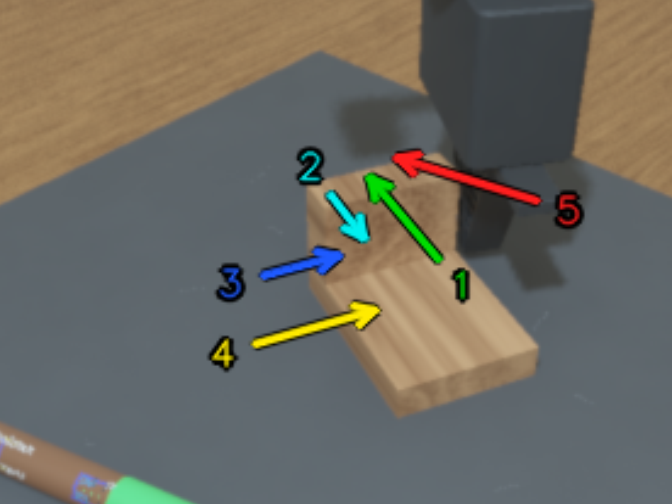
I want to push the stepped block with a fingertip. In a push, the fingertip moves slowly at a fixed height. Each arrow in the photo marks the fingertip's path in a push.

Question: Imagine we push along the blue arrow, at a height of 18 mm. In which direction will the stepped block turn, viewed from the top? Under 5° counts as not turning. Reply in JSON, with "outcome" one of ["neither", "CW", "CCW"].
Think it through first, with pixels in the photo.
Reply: The push goes from [264, 275] to [337, 255].
In the photo, it goes mostly right.
The center of mass is at [404, 279].
The push's line passes above the center of mass.
Pushing right, above the center of mass, turns it clockwise.
Answer: {"outcome": "CW"}
